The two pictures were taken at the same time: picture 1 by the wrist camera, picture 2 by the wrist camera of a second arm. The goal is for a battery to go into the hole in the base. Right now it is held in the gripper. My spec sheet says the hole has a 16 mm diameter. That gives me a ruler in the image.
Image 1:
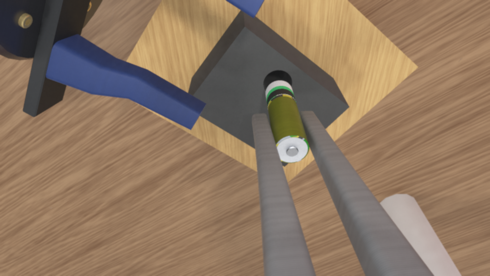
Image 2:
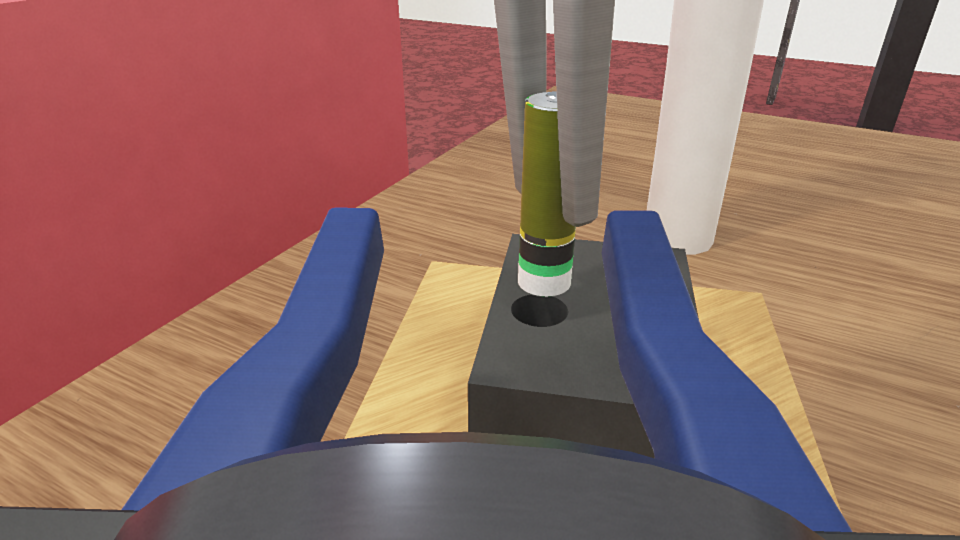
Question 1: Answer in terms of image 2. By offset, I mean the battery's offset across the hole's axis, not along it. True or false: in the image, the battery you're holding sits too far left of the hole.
False
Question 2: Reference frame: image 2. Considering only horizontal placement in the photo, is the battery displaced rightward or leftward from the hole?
It's displaced rightward.
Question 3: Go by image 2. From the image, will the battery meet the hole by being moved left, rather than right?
Yes
